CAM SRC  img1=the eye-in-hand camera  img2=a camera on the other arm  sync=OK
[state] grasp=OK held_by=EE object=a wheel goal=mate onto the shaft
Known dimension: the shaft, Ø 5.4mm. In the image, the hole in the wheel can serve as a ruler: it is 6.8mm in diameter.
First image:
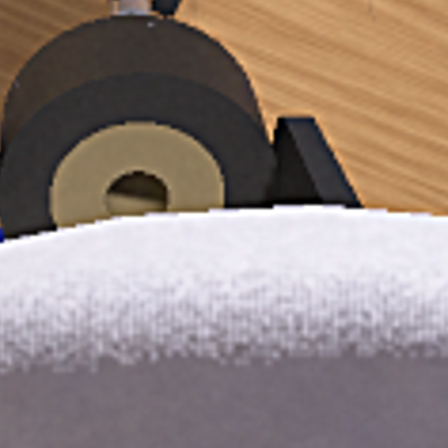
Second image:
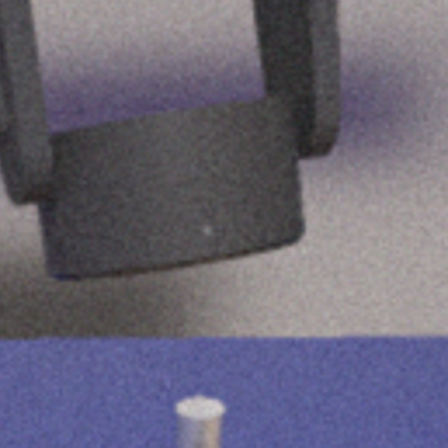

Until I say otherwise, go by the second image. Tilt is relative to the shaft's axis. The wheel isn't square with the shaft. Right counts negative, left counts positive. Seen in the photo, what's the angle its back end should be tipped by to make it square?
-9°

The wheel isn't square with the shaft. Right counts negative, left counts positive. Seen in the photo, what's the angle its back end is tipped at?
9°

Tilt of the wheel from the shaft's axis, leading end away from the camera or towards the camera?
Towards

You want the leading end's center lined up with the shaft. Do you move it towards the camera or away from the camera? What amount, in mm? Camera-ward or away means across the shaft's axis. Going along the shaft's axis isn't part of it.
9.0 mm towards

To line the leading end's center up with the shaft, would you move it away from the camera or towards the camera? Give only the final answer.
Towards
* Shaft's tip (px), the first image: [132, 29]
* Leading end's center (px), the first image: [128, 129]
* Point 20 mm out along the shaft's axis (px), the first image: [134, 55]
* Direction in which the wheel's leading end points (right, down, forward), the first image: [0.06, -0.50, 0.86]
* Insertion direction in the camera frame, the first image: [0.12, -0.24, 0.96]
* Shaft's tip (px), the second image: [200, 408]
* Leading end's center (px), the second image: [175, 259]
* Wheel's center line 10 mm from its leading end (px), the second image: [163, 168]
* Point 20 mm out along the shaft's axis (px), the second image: [207, 234]
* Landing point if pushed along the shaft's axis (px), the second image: [172, 375]
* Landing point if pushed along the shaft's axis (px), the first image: [127, 105]
